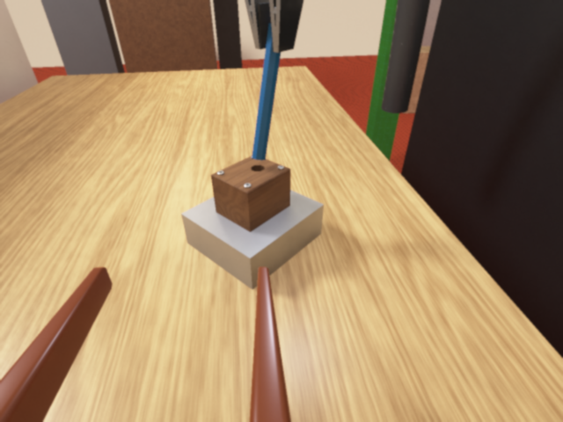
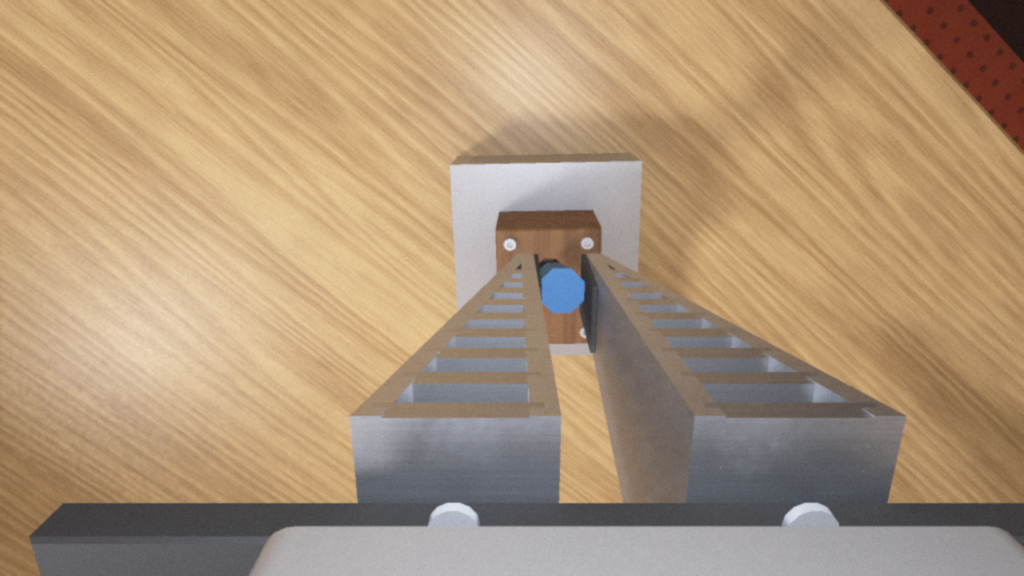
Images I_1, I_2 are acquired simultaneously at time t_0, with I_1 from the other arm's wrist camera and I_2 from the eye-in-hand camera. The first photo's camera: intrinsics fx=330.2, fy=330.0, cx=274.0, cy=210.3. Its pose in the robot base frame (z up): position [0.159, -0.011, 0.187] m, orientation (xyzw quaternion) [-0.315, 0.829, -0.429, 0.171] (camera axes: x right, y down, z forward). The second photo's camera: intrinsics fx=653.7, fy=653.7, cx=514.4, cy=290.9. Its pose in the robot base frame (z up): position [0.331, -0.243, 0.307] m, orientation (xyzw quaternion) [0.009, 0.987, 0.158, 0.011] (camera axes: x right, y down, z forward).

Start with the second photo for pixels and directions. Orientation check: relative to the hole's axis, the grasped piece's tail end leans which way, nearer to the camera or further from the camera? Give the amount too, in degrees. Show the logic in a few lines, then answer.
Tip at [552, 276]
50 mm back along its center line: [556, 282]
If it were straight, that would be at [558, 325]
The difference has a component of 40.8 px nearer to the camera
At about 3.19 px/mm, that's 40.8 / 3.19 = 12.8 mm
Its tail end leans asin(12.8 / 50) = 15° that way, so its tip points further from the camera
Final answer: 15 degrees nearer
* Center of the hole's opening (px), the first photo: [257, 168]
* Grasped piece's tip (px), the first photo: [258, 158]
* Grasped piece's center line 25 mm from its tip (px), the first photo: [263, 125]
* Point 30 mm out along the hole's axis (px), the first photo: [255, 131]
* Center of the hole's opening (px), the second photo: [549, 271]
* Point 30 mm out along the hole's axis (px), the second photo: [552, 296]
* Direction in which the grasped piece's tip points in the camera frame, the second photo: [0.03, -0.06, 1.00]
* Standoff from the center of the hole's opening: 8.6 mm
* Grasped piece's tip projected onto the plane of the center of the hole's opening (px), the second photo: [551, 270]
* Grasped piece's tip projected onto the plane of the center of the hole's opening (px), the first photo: [259, 168]
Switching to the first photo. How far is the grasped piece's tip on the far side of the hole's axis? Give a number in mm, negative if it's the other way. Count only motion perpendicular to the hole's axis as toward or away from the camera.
-0.1
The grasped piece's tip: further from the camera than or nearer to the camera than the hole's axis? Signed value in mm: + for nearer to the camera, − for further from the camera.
0.1
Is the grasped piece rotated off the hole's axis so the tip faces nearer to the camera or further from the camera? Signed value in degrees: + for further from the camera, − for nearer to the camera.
-11
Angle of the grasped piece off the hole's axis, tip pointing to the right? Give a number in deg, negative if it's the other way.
-10
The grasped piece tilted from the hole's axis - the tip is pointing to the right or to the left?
Left
